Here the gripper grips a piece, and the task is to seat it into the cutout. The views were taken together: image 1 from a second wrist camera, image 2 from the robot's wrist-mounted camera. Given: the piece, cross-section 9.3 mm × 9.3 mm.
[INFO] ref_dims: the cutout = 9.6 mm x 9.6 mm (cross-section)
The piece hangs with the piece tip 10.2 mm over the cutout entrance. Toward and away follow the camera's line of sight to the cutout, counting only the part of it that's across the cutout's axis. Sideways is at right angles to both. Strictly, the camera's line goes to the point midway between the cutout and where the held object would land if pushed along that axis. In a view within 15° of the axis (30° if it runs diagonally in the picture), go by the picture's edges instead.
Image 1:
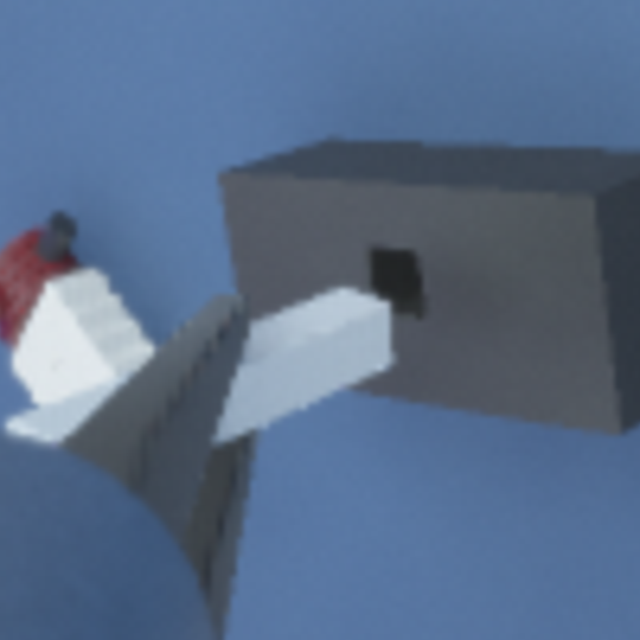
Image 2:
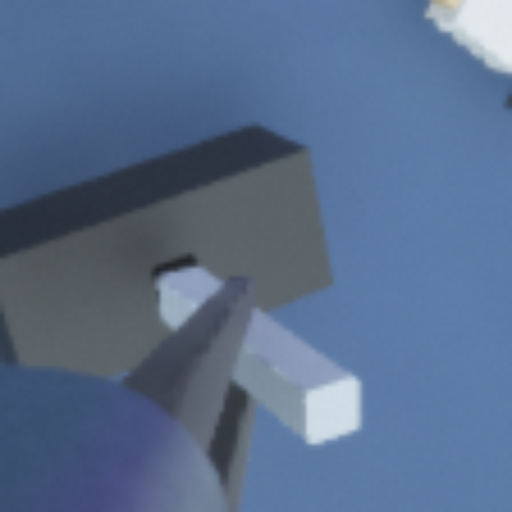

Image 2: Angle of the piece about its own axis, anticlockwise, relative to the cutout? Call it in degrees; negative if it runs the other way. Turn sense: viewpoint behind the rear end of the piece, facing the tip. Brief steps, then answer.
Across its tip, its midline runs from [159, 298] to [204, 288]
Matched to the cutout, that would run from [160, 302] to [203, 284]
So it's rolled about 9° clockwise
Answer: -9

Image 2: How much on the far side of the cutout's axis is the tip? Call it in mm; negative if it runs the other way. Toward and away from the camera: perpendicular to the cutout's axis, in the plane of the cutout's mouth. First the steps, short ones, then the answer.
Image 2: tip at [182, 293], cutout at [178, 282]
Image 1: tip at [365, 327], cutout at [395, 283]
Let g be the gap along the axis, d the offset away from image 2's camera, and s the offset downward in image 2
s ≈ 1.3 mm
In image 2 it looks 1.8 mm out along the axis: 0.52 g + 0.85 d = 1.8
In image 1 it looks 5.9 mm out along the axis: 0.72 g + 0.15 d - 0.67 s = 5.9
Solving: g = 10.3 mm, d = -4.2 mm
Answer: -4.2
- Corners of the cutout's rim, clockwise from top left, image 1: [365, 247], [416, 252], [426, 320], [374, 313]
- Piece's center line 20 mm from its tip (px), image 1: [255, 374]
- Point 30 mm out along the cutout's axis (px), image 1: [235, 349]
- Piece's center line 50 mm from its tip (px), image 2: [318, 400]
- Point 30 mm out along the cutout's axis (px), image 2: [249, 337]
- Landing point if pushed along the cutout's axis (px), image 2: [160, 275]
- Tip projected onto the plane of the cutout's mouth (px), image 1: [416, 305]
